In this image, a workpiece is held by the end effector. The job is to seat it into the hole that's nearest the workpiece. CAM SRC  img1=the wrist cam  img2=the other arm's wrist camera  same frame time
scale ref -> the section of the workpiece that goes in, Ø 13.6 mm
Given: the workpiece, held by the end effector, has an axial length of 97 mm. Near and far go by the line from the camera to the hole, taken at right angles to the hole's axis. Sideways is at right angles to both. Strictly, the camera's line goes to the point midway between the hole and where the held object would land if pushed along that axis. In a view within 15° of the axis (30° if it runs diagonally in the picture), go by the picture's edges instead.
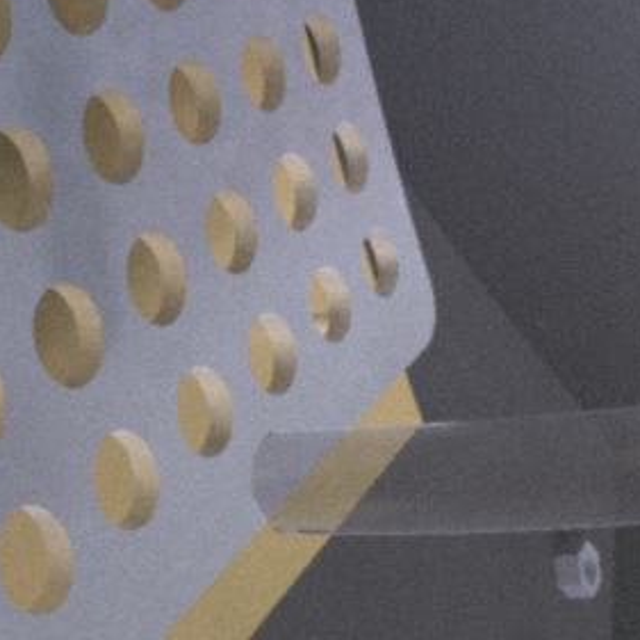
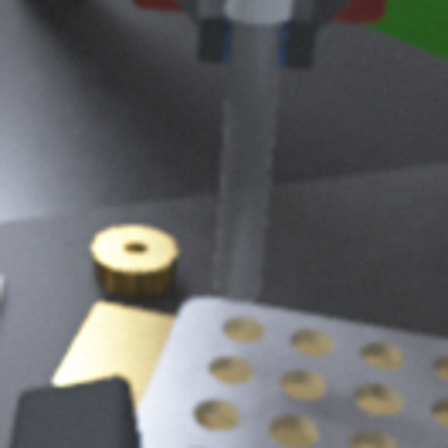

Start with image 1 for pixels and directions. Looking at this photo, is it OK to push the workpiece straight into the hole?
Yes. It's lined up and straight, so guide it straight in.
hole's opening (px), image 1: [126, 480]
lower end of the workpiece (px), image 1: [278, 482]
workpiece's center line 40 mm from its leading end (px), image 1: [553, 472]
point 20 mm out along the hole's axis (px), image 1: [231, 482]
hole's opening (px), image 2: [231, 369]
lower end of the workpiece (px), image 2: [236, 292]
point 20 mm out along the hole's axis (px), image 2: [235, 315]
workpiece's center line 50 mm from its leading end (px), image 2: [248, 141]
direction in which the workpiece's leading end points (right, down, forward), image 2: [-0.02, 0.93, 0.38]
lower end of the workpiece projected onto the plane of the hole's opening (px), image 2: [231, 370]
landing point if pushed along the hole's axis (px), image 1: [127, 480]
